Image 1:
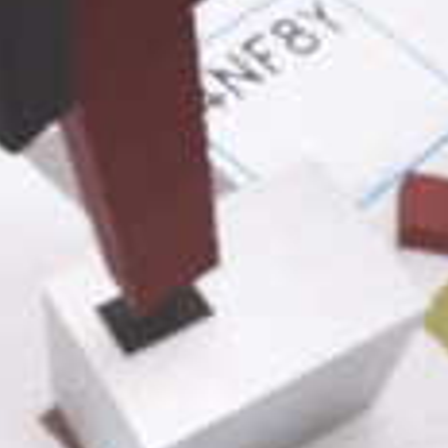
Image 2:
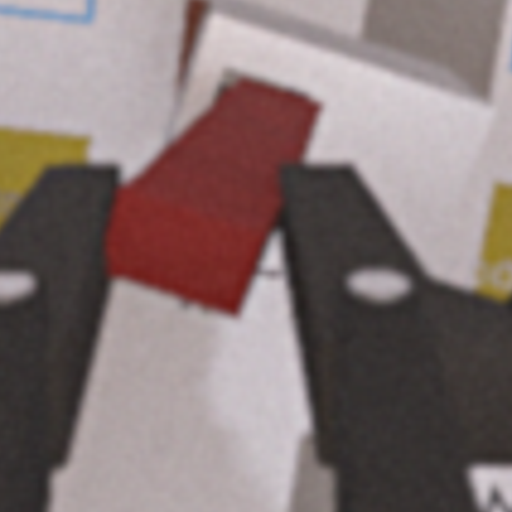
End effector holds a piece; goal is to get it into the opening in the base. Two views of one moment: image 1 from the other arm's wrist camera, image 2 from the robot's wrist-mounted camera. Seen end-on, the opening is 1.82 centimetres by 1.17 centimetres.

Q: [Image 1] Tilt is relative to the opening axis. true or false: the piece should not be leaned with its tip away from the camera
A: true

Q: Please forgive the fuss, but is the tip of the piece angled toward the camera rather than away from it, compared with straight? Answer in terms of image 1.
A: No

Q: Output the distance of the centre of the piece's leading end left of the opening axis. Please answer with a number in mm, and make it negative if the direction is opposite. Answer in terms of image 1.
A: -1

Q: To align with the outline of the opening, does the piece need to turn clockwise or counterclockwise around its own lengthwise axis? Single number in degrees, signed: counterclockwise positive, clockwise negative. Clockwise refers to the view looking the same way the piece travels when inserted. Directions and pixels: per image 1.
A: -2

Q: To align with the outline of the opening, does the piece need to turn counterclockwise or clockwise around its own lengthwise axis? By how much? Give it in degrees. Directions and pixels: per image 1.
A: Clockwise, 2°

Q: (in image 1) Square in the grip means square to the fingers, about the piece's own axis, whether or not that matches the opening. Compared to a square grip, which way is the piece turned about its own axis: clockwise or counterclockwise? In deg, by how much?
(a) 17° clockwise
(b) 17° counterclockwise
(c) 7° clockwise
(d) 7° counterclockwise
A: a

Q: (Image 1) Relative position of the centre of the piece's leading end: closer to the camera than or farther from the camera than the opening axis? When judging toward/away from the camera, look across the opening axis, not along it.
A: Farther

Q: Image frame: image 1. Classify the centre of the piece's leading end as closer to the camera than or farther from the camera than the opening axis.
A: Farther
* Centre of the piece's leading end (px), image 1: [164, 270]
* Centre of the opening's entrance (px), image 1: [154, 310]
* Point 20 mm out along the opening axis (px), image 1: [160, 248]
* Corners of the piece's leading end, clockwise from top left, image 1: [107, 274], [188, 223], [221, 266], [139, 318]
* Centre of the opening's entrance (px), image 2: [258, 107]
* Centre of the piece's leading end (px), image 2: [275, 113]
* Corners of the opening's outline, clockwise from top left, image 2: [224, 65], [312, 94], [292, 149], [205, 121]
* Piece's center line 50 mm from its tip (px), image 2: [235, 173]
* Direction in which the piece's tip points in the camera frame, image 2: [0.16, -0.22, 0.96]
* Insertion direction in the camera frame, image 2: [-0.01, -0.27, 0.96]
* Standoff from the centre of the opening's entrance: 9 mm
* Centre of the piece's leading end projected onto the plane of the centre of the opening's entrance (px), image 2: [273, 103]
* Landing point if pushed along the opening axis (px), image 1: [161, 297]
